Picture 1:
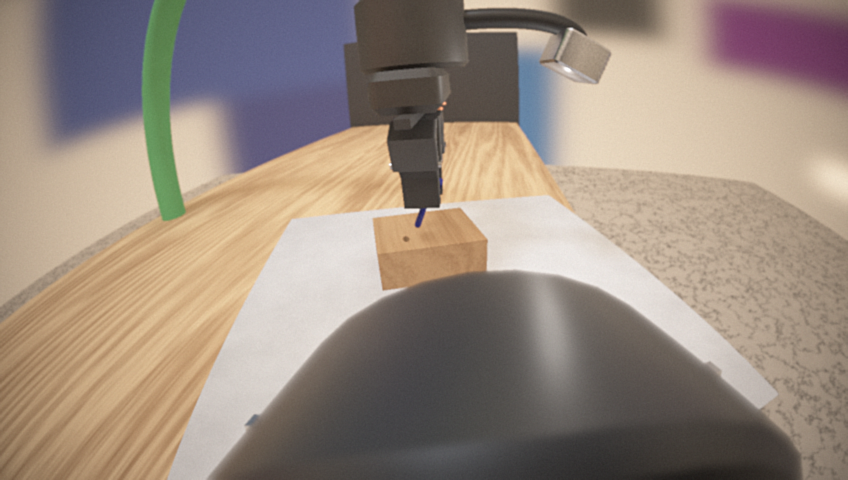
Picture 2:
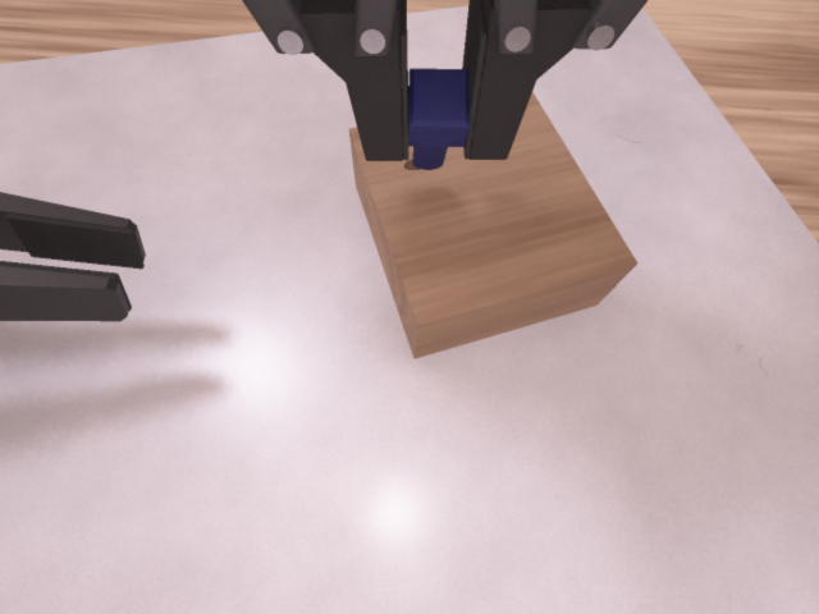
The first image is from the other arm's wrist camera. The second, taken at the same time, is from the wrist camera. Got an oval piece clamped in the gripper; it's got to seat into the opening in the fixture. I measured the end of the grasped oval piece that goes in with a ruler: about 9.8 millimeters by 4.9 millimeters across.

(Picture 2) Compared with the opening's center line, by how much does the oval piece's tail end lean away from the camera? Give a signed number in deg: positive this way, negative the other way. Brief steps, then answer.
If it were straight, the oval piece would be seen about 44° from end-on
It's seen about 23° from end-on
Its tail end leans 44 - 23 = 21° closer to the camera, so its lower end points farther from the camera
Answer: -21
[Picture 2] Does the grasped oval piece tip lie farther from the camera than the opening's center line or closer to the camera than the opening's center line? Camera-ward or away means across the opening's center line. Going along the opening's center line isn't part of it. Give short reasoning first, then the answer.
Picture 2: lower end at [427, 163], opening at [418, 163]
Picture 1: lower end at [417, 225], opening at [405, 239]
Let g be the gap along the axis, d the offset away from picture 2's camera, and s the offset to the right in picture 2
s ≈ 3.1 mm
In picture 2 it looks 0.4 mm out along the axis: 0.69 g + 0.72 d - 0.01 s = 0.4
In picture 1 it looks 9.1 mm across the axis (right is positive): -0.96 d + 0.27 s = 9.1
Solving: g = 9.6 mm, d = -8.6 mm
Answer: closer
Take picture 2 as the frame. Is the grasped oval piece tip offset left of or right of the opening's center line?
right
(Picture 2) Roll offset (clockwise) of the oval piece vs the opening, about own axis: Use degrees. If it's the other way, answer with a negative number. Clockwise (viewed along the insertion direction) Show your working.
Across its lower end, its midline runs from [413, 162] to [441, 163]
Matched to the opening, that would run from [414, 166] to [441, 159]
So it's rolled about 17° clockwise
Answer: 17
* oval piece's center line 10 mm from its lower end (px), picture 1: [421, 213]
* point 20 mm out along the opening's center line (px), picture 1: [403, 213]
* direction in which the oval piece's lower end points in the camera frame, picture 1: [-0.30, 0.85, 0.44]
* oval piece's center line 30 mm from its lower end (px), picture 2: [436, 113]
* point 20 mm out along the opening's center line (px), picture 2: [421, 115]
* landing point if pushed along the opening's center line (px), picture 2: [425, 184]
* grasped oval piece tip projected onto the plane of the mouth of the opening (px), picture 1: [418, 237]
